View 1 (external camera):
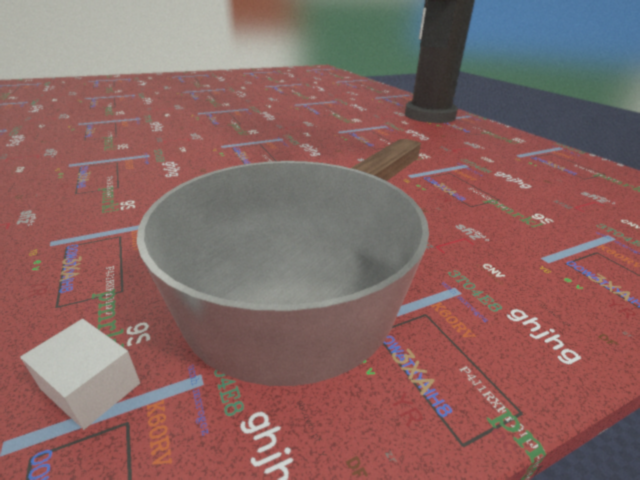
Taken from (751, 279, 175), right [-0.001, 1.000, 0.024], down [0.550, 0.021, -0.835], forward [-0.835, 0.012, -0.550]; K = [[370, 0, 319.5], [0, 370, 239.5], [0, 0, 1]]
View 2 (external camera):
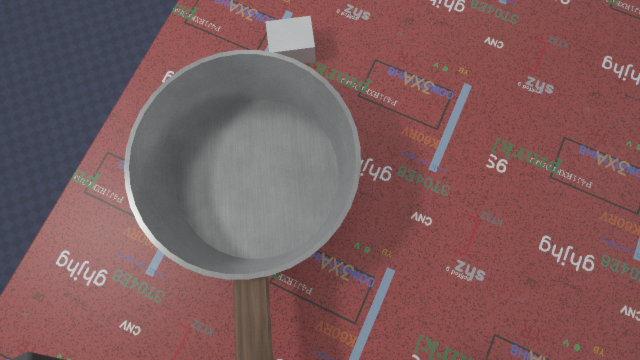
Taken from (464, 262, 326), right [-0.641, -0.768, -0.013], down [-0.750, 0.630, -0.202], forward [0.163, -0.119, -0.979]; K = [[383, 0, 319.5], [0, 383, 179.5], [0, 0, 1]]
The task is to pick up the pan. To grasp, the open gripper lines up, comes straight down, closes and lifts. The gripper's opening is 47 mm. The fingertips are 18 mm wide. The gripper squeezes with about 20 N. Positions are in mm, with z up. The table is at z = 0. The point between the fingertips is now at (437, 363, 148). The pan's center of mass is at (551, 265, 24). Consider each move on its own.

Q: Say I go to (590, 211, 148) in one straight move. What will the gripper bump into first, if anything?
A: Nothing

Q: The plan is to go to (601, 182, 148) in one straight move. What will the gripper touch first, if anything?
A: Nothing

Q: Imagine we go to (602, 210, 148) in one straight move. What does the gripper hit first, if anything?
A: Nothing
